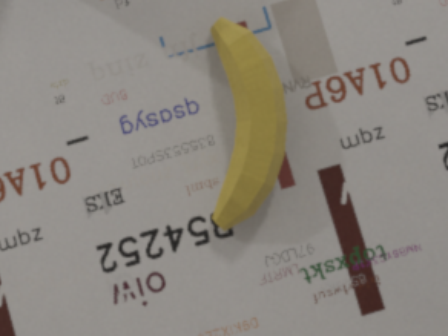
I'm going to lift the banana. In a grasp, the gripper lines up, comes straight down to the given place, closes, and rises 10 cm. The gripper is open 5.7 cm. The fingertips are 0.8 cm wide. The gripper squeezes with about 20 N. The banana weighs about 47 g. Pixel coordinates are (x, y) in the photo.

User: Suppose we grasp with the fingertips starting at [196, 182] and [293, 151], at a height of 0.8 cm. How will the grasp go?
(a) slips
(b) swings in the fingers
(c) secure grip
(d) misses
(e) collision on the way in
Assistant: c
